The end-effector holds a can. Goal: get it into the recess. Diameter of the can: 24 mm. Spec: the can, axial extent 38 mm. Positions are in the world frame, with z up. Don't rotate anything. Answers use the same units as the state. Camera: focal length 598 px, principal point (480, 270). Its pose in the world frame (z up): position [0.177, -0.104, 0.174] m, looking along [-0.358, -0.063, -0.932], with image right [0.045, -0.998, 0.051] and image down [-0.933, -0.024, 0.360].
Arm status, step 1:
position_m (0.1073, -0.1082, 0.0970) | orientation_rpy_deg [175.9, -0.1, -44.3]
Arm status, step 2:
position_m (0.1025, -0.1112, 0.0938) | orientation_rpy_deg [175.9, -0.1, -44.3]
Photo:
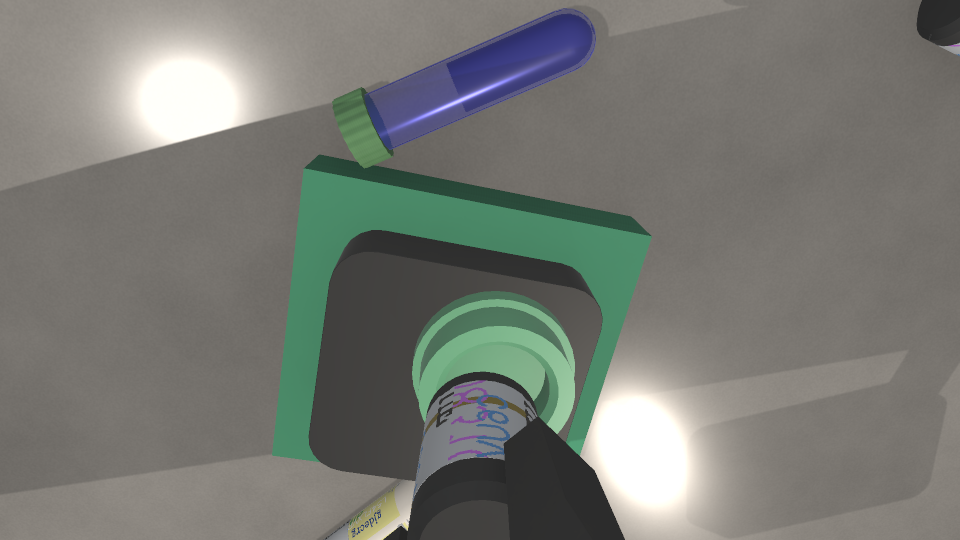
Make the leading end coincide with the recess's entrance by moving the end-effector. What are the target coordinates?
(0.1001, -0.1155, 0.0823)
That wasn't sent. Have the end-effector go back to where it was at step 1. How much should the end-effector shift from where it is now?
(0.0048, 0.0030, 0.0032)
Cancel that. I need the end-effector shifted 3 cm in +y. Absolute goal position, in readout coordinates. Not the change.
(0.1025, -0.0812, 0.0938)
